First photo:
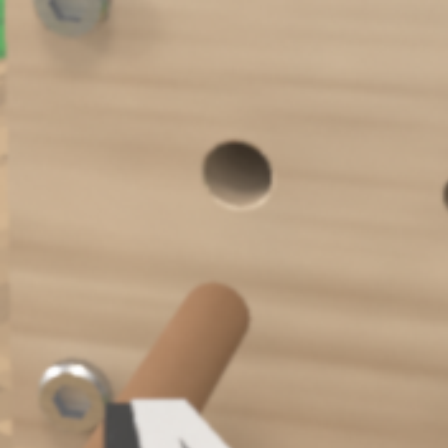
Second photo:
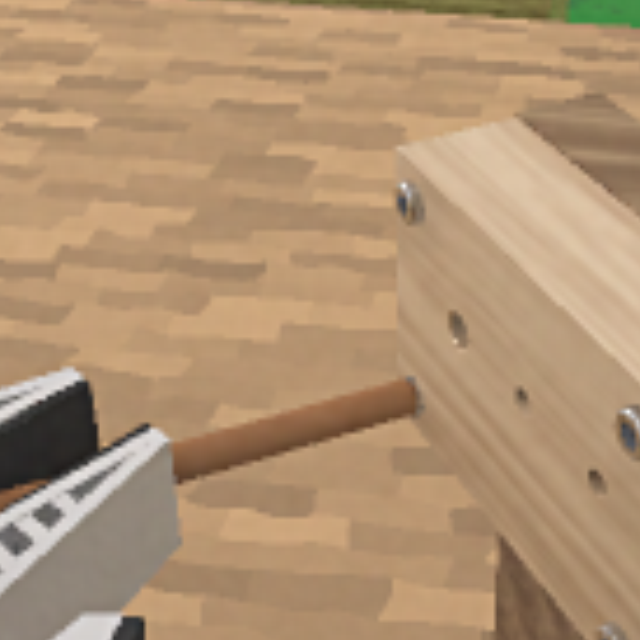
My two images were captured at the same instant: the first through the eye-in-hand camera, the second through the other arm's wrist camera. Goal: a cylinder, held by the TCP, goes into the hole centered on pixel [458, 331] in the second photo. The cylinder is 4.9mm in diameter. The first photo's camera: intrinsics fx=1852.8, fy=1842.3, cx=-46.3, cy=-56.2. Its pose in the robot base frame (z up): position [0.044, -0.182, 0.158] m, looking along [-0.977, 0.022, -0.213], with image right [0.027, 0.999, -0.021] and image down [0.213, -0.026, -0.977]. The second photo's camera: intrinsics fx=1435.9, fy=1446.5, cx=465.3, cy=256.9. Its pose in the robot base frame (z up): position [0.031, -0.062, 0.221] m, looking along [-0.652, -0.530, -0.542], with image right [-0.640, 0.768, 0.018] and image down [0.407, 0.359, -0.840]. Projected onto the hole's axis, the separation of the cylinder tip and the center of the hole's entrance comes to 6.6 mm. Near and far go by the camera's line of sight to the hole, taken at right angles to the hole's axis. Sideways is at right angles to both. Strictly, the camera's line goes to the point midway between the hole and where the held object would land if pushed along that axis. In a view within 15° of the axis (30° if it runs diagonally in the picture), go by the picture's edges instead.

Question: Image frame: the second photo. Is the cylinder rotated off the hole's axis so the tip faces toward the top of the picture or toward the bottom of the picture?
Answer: down
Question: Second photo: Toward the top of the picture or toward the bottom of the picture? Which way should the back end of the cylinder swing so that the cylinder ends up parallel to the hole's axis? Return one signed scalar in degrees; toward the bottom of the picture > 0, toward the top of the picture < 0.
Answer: 1.8
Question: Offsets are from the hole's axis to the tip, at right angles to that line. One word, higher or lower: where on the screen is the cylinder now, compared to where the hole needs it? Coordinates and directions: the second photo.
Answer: lower
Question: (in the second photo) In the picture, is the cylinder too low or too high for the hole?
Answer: It's too low in the picture.
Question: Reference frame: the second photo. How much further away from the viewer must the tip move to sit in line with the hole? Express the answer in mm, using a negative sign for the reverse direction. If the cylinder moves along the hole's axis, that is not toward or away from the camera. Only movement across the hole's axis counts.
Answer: -5
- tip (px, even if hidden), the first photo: [218, 311]
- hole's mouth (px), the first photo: [237, 175]
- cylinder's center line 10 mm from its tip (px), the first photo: [184, 365]
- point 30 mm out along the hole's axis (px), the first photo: [136, 338]
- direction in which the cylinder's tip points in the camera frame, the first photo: [0.36, -0.18, 0.92]
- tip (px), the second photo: [413, 395]
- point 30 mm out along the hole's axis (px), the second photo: [240, 398]
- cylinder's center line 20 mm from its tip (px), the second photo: [269, 436]
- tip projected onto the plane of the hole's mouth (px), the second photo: [457, 381]
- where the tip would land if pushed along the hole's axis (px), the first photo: [236, 277]
